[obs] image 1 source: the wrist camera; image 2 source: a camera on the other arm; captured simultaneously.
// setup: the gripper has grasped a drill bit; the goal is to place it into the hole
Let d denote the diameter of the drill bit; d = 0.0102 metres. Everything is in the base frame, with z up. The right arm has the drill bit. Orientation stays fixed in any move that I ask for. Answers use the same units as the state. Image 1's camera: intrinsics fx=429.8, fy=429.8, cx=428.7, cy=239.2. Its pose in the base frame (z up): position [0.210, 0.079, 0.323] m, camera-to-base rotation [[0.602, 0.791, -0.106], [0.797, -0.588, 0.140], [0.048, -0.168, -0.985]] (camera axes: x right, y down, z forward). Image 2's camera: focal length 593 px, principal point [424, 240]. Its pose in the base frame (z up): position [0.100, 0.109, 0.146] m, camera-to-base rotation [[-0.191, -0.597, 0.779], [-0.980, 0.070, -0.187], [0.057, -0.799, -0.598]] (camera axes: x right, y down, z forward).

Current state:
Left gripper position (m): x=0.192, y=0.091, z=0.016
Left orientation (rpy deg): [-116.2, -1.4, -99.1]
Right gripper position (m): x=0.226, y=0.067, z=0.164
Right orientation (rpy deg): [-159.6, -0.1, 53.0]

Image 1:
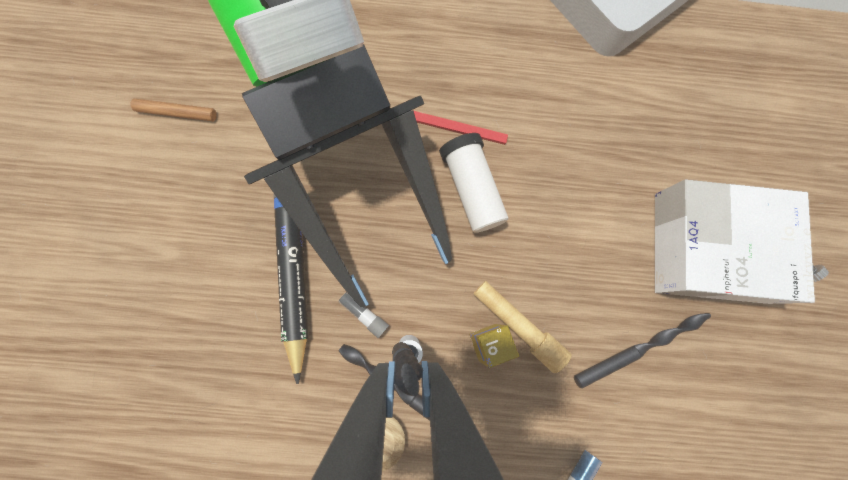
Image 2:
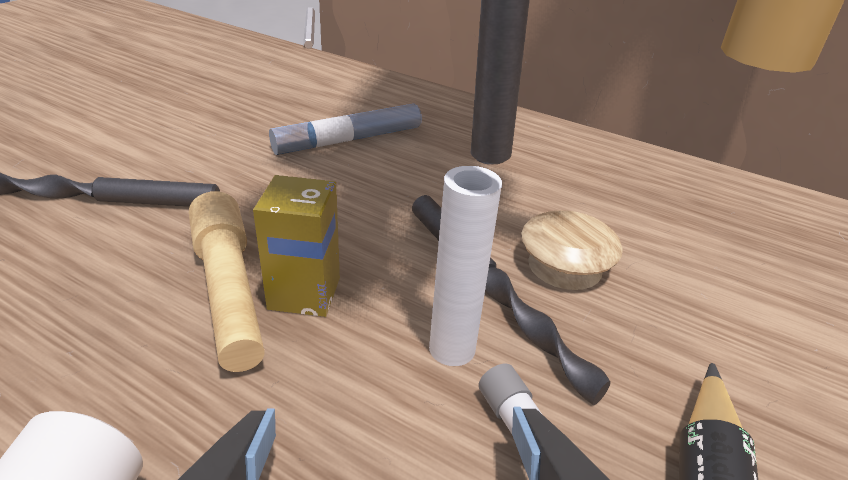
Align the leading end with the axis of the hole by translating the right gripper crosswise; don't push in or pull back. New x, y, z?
x=0.231, y=0.069, z=0.164
